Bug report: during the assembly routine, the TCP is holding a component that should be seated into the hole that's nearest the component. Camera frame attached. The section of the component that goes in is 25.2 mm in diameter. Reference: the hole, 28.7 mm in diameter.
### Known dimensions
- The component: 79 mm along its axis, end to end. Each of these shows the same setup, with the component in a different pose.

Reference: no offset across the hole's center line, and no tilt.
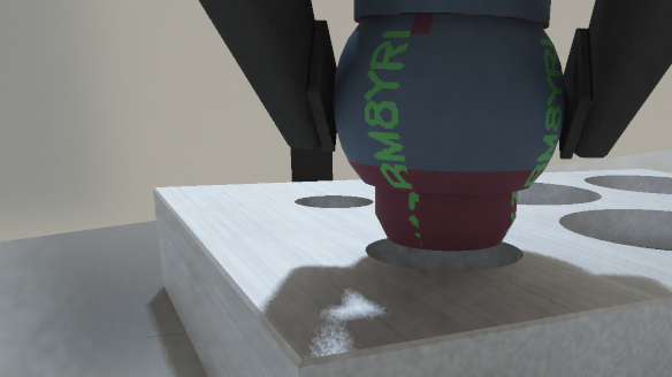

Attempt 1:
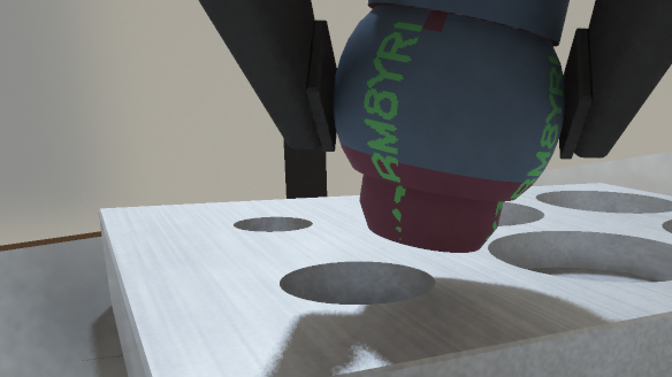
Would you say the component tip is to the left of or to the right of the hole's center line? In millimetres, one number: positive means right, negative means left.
12.1

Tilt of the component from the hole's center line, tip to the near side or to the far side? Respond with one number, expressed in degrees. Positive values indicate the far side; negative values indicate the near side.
1.0

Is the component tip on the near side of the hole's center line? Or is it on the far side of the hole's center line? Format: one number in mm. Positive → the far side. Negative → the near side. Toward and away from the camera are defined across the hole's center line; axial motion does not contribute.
-1.2

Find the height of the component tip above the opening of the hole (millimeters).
8.9

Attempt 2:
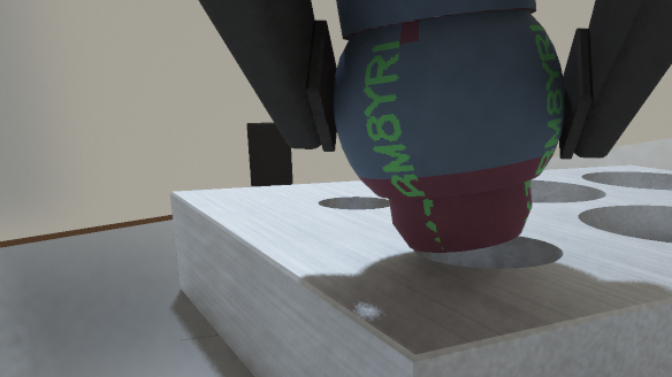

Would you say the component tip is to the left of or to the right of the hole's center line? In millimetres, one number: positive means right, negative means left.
-4.4

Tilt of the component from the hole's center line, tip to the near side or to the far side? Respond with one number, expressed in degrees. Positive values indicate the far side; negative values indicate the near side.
1.2

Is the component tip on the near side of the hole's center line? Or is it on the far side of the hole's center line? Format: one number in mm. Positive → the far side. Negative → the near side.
-6.2

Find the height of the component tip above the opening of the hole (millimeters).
3.6

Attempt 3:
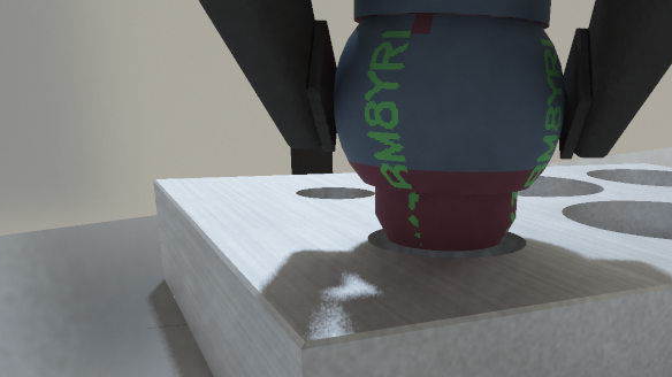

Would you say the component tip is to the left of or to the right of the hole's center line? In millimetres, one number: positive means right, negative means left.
-0.5

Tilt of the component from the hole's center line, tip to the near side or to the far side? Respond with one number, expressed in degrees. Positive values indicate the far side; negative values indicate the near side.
0.1

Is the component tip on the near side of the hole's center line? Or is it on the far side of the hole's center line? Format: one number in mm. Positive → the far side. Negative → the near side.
0.2

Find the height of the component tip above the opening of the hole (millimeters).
0.2

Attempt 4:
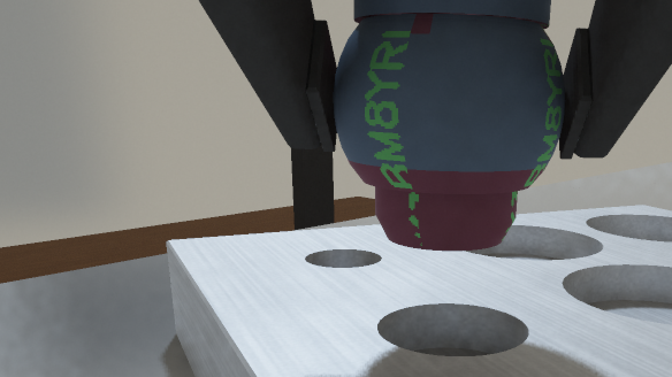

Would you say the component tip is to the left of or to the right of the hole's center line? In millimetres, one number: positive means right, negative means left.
-2.1

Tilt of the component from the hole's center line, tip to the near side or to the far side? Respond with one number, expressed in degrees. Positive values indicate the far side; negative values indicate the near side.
0.0

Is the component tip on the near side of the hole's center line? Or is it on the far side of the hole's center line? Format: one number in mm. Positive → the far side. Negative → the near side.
0.1

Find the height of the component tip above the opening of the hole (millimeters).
17.2

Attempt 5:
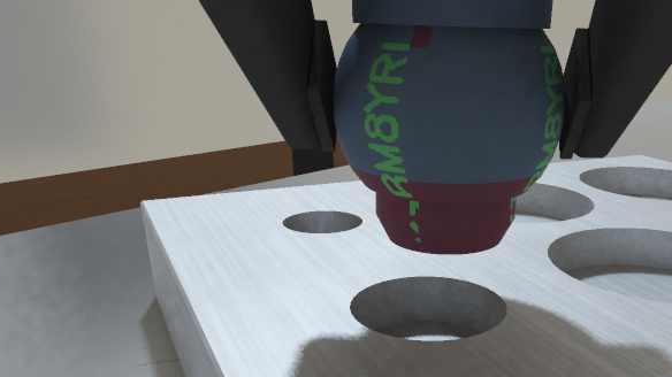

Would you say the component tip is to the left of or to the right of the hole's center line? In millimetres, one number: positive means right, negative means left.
2.6

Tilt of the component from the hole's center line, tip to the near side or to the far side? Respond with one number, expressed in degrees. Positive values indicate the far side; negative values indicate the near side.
0.0

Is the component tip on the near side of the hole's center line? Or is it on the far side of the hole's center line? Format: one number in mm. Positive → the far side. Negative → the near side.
5.9

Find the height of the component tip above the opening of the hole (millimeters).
11.4
